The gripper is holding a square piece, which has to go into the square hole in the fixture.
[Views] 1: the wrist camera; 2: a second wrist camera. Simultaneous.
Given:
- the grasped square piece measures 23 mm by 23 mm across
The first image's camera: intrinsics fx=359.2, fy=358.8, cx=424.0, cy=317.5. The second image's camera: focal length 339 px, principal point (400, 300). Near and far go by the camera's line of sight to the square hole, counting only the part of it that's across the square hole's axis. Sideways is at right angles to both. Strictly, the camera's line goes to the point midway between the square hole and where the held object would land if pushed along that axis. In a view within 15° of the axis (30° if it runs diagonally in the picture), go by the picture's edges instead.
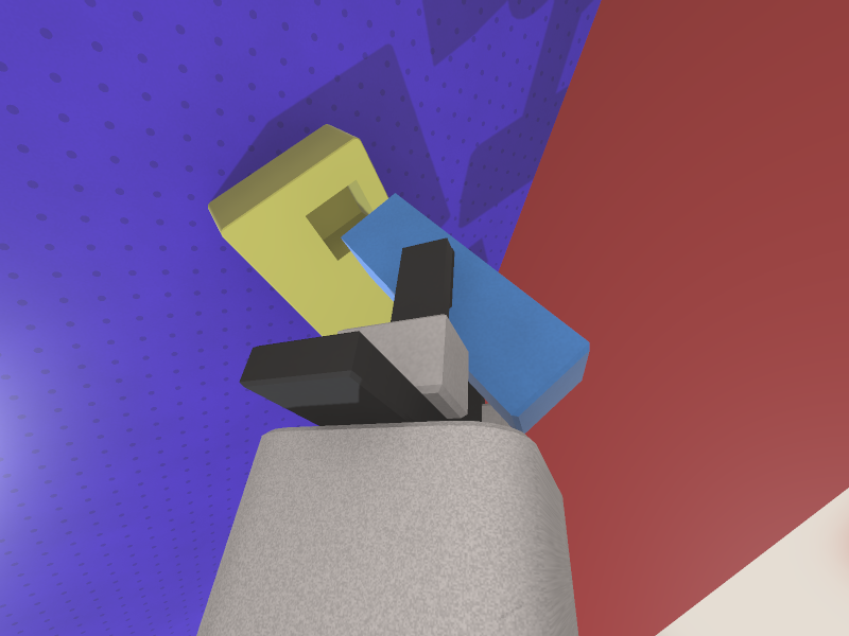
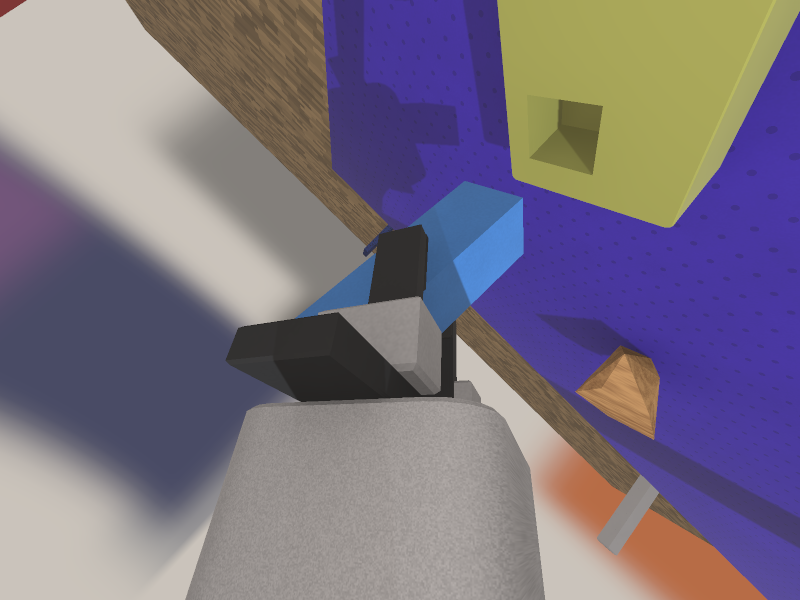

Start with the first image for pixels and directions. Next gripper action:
Swing the square piece's tail end 3° up in the image and 8° toward the camera, pivoting on its tip. Turn it 4° clockwise, as seen from its tail end. Move the square piece 4.1 mm down in the image and 6.7 mm away from the camera. Then push it straight in.

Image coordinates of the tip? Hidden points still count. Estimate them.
(380, 236)

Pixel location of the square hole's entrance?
(346, 222)

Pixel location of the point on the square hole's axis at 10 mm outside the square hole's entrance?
(356, 230)

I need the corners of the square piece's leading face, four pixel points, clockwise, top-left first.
(343, 236), (392, 195), (412, 236), (370, 272)

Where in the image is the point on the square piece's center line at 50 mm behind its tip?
(475, 324)

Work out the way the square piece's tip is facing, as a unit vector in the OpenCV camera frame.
[-0.59, -0.61, 0.53]

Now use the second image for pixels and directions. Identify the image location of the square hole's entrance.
(560, 135)

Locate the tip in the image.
(496, 215)

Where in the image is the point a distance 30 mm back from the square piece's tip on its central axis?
(437, 268)

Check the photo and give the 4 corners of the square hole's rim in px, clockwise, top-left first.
(527, 94), (602, 105), (592, 175), (529, 158)

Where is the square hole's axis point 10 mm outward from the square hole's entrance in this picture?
(542, 154)

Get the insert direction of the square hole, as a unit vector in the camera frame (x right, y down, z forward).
[0.68, -0.71, 0.17]

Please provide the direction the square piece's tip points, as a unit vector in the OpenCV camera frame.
[0.72, -0.64, 0.29]

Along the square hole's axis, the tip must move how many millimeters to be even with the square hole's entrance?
34.0 mm

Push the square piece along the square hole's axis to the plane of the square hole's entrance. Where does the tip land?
(554, 153)

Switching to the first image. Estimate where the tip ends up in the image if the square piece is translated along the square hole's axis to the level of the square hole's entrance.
(341, 205)
